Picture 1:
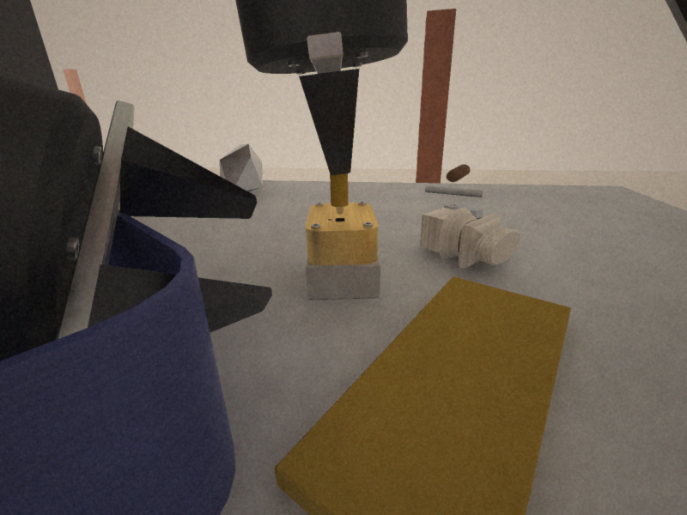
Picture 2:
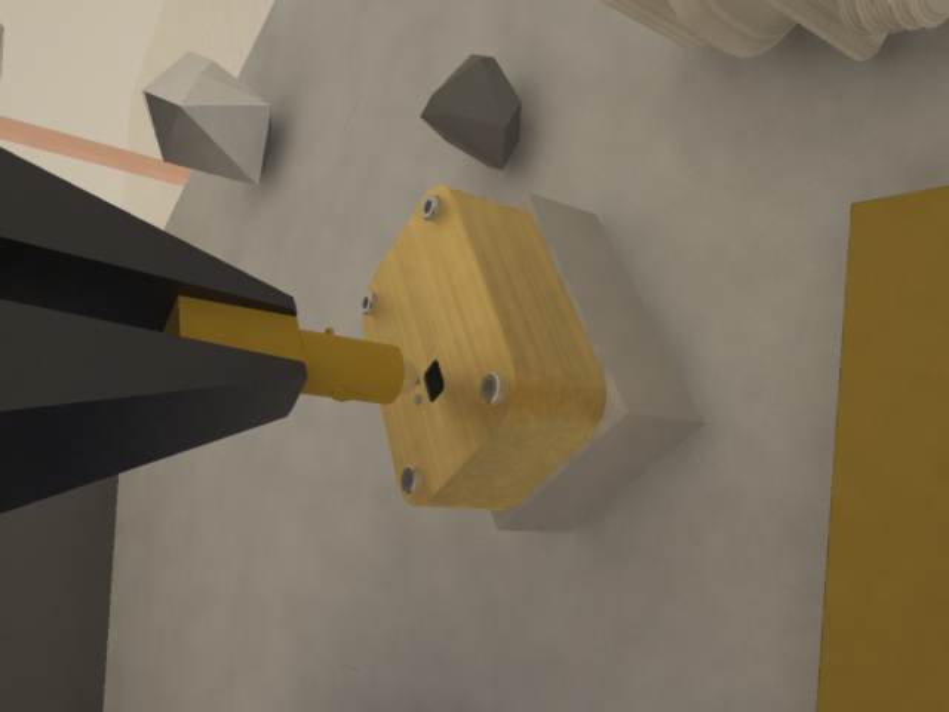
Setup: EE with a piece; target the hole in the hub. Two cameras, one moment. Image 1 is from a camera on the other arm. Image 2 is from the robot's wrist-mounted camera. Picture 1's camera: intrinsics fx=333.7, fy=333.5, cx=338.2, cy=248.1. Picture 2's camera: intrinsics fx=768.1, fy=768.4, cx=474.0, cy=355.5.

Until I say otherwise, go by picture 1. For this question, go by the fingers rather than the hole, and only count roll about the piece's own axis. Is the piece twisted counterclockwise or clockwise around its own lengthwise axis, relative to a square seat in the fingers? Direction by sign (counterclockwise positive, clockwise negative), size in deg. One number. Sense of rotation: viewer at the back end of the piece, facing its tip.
0.0

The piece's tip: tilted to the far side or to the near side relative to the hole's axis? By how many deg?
0.0°
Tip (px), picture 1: [339, 213]
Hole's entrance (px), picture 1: [340, 219]
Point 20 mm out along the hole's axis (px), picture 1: [339, 183]
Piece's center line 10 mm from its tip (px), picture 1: [339, 194]
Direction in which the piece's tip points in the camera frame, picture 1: [0.03, 0.92, 0.39]
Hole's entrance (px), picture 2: [433, 381]
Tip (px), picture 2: [414, 378]
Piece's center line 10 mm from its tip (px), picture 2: [361, 370]
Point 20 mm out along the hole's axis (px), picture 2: [326, 365]
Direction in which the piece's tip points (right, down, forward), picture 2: [0.82, 0.14, 0.55]
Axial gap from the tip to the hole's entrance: 3.8 mm
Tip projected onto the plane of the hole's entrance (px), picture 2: [433, 381]
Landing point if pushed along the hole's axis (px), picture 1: [340, 219]
